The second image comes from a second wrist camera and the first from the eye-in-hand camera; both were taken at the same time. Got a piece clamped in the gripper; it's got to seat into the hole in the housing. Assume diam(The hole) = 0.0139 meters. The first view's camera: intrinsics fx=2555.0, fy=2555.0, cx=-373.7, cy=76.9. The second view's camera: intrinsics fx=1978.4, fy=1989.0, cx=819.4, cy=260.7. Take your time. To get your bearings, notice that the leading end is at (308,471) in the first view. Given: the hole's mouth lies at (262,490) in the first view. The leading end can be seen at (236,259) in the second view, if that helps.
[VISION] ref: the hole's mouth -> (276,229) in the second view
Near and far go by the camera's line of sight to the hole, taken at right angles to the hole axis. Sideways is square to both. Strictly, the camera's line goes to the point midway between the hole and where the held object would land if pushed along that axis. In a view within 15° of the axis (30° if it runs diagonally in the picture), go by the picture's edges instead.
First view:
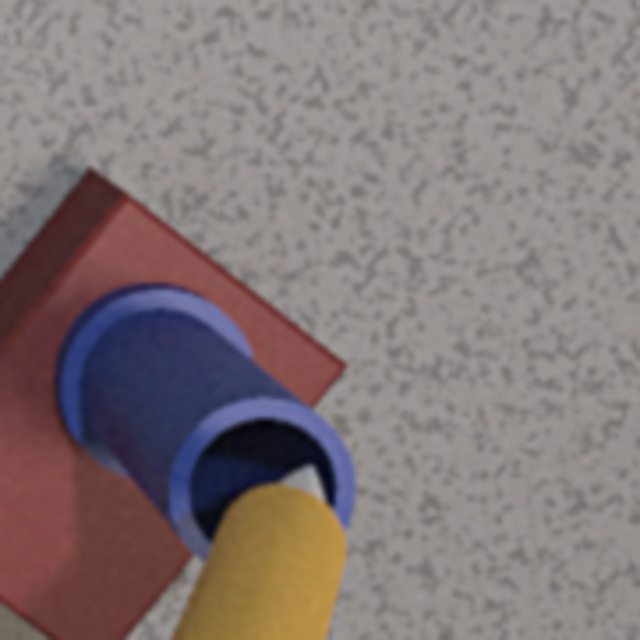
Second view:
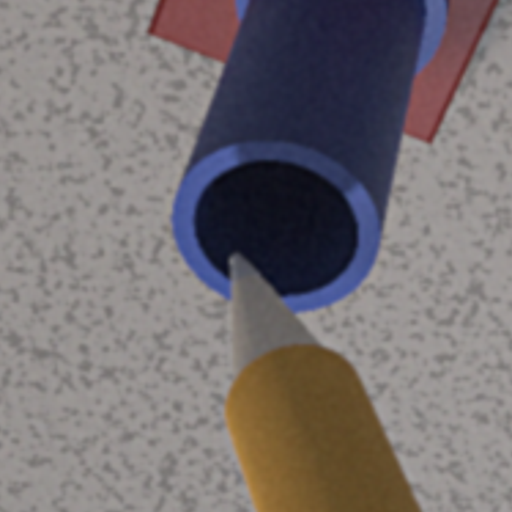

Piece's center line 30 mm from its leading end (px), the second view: (309,439)
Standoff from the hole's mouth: 0.3 mm
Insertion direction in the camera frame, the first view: [-0.02, -0.10, 0.99]
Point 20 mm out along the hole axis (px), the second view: (236,370)

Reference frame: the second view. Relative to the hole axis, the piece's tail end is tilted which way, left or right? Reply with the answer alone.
Right

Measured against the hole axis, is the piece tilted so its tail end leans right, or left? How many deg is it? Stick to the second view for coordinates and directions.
Right, 17.1°
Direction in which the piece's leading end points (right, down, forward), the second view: [-0.41, -0.44, 0.80]
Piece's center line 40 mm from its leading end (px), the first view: (263,600)
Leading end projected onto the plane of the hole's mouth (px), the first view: (307,470)
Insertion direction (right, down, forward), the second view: [-0.07, -0.55, 0.83]

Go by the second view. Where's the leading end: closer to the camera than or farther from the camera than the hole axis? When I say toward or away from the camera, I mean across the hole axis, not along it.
Farther

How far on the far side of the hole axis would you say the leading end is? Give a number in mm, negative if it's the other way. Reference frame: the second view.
3.8
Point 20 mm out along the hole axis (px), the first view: (325,553)
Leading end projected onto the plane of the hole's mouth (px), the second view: (237,257)

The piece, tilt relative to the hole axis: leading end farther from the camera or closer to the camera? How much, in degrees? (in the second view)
Farther, 11.9°

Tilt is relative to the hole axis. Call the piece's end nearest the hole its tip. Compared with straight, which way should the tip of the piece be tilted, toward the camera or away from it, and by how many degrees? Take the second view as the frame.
Toward the camera, 11.9°

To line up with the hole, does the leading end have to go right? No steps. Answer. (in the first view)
No

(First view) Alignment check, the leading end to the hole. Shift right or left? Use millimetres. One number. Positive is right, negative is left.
-4.1
